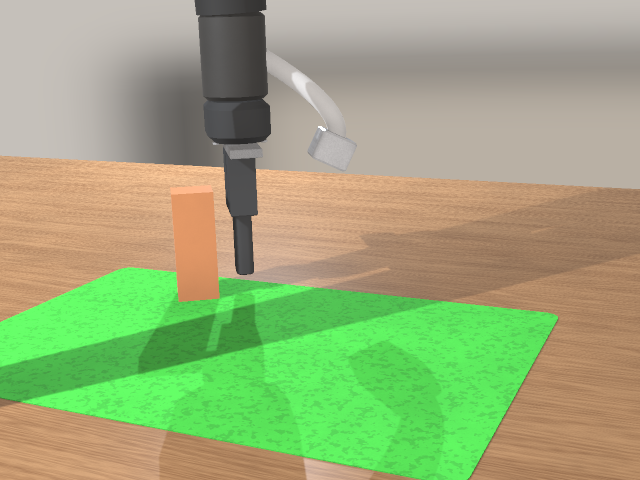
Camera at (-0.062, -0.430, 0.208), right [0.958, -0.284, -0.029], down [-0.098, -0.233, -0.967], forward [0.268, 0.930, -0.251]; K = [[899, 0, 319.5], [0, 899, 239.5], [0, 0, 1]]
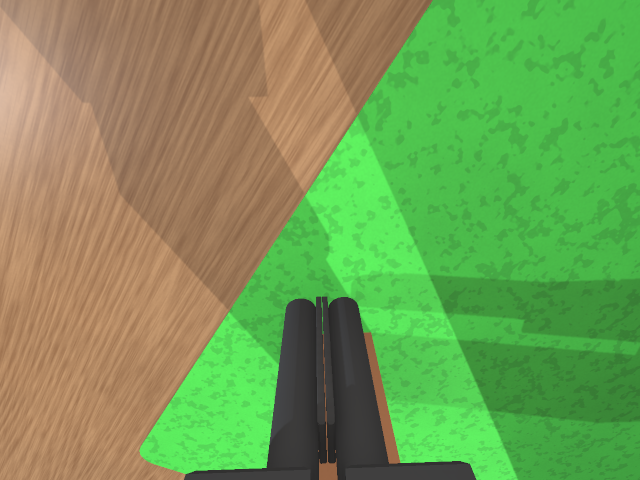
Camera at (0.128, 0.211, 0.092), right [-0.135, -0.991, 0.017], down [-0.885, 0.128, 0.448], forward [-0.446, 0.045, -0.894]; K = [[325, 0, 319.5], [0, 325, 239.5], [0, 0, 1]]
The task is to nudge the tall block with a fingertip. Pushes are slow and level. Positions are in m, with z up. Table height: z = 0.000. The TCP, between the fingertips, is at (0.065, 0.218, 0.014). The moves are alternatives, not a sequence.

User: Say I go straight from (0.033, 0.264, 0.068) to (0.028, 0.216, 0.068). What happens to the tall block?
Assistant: It starts to tip over.

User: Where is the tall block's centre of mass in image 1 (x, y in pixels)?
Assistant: (194, 243)

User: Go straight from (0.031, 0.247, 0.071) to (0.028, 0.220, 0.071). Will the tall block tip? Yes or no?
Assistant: Yes
